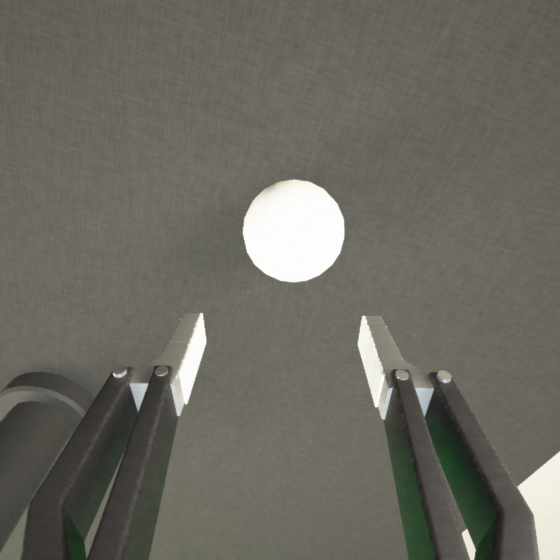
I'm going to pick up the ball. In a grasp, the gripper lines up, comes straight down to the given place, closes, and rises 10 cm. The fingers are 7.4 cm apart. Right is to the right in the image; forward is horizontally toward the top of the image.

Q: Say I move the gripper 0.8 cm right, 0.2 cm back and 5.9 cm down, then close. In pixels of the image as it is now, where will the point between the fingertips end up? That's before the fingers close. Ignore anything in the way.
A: (294, 272)

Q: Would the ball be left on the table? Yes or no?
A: Yes
